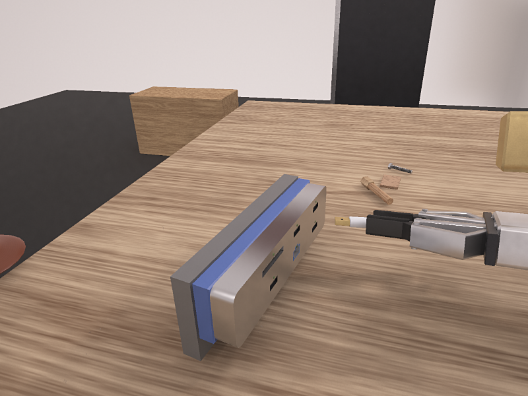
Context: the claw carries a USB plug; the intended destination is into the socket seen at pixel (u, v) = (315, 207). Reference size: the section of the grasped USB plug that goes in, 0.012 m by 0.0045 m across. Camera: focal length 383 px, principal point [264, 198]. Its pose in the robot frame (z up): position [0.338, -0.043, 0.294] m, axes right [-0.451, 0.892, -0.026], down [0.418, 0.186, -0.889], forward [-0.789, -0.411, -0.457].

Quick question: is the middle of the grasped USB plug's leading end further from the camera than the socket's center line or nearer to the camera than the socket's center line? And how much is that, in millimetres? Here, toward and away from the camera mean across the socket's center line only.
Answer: Unclear from this view: somewhere between 12.0 mm nearer and 1.0 mm further. A closer look or another angle would help.
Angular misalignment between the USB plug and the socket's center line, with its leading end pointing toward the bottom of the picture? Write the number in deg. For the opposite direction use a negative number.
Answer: 9
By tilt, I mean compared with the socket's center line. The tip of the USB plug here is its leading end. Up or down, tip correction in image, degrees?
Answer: Up 9°
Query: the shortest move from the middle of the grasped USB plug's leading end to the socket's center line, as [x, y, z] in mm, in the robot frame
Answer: [-6.0, 0.0, 5.6]
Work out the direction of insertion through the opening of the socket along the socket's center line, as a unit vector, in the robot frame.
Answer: [0.00, -1.00, 0.00]
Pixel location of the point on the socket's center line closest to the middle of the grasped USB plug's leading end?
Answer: [337, 211]
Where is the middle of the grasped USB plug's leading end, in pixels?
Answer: [334, 220]
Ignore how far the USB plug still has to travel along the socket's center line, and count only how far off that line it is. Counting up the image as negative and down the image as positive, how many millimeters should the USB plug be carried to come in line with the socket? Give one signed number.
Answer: -7.9 mm
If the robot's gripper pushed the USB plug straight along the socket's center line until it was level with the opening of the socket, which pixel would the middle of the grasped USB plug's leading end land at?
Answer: [312, 216]
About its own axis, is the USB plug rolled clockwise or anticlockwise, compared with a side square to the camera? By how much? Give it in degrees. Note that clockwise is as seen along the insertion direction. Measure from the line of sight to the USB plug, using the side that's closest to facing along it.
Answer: Hard to tell from this view: probably between 11 degrees clockwise and 22 degrees anticlockwise. A closer look or another angle would help.
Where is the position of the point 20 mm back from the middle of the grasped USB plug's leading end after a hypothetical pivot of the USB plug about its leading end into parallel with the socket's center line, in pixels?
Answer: [358, 226]
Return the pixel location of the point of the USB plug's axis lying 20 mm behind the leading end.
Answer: [359, 222]
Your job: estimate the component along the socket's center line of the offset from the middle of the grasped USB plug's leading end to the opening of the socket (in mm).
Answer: 19.5 mm
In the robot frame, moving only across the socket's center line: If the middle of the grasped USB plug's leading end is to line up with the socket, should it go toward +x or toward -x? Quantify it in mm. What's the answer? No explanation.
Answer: -x, 6.0 mm
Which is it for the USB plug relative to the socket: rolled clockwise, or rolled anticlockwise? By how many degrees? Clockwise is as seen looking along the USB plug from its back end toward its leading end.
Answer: Can't tell exactly from this view: somewhere between 37 degrees clockwise and 4 degrees clockwise. I'd look again from closer, or from another side.
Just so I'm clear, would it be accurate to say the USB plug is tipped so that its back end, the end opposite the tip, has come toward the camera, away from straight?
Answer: No
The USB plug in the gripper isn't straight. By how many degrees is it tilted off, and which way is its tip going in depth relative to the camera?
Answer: 17°, tip toward the camera
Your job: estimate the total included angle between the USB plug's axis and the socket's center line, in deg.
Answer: 19 degrees
